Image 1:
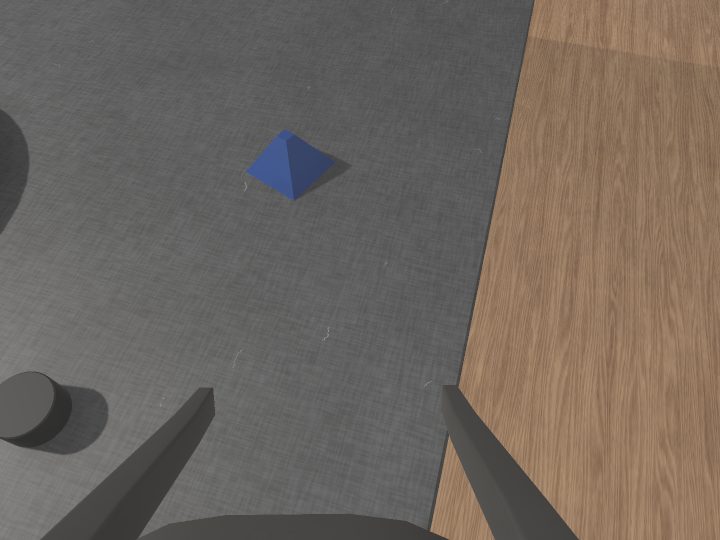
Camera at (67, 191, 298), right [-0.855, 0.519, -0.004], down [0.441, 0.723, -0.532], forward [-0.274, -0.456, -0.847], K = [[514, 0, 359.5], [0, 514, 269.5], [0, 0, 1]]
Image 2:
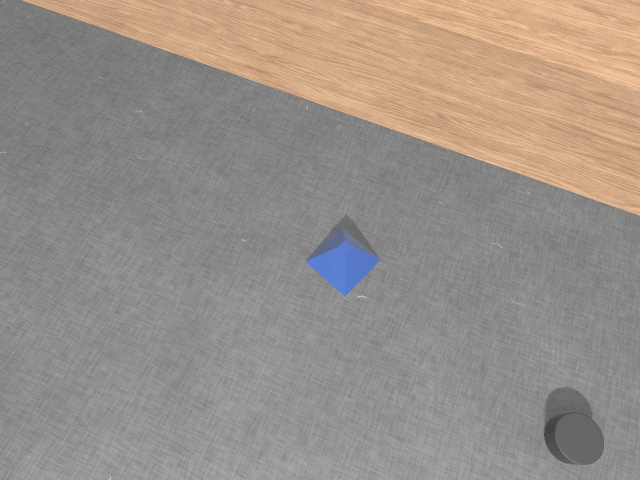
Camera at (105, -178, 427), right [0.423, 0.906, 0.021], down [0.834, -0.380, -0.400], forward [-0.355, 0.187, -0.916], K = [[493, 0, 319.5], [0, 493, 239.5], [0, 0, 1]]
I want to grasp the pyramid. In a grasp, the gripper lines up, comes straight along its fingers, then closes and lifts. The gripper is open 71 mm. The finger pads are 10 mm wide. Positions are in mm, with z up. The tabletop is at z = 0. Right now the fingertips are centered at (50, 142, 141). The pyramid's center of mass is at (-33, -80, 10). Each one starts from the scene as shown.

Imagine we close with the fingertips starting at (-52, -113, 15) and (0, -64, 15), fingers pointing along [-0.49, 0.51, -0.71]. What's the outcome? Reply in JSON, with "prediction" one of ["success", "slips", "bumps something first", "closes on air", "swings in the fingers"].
{"prediction": "slips"}

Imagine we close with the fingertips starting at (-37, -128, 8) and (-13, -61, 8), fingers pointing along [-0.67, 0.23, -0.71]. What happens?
It slips out as the fingers close.
